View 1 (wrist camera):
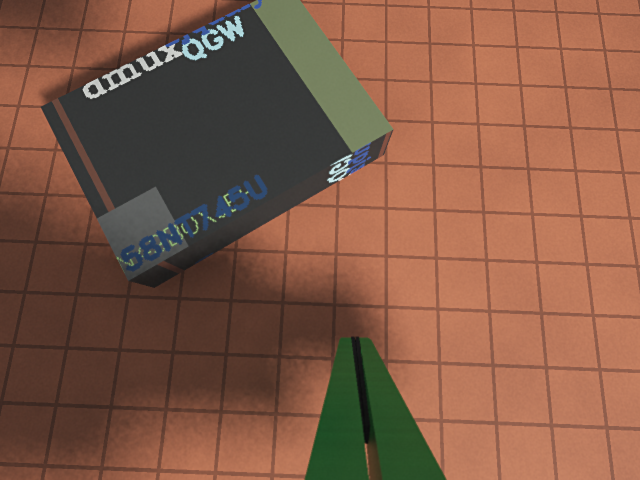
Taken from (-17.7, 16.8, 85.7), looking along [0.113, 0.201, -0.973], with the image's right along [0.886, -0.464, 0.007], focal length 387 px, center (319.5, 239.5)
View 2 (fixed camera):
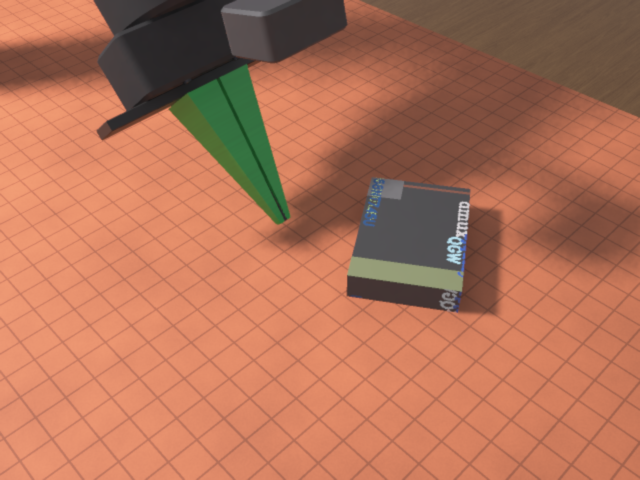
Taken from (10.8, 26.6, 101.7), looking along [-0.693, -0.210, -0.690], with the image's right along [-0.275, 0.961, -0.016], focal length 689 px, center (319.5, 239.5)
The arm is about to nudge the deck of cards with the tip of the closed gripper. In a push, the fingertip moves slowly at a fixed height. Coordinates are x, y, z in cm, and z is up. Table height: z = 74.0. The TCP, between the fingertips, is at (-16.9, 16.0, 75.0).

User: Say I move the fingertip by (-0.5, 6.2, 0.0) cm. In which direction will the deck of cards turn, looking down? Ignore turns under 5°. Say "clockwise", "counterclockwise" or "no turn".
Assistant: no turn

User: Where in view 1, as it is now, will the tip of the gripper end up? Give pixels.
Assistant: (240, 159)

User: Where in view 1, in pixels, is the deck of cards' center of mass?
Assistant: (223, 132)

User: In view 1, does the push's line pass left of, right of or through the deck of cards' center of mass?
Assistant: Through it

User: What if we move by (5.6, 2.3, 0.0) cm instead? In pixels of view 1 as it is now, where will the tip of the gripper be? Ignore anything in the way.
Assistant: (483, 182)
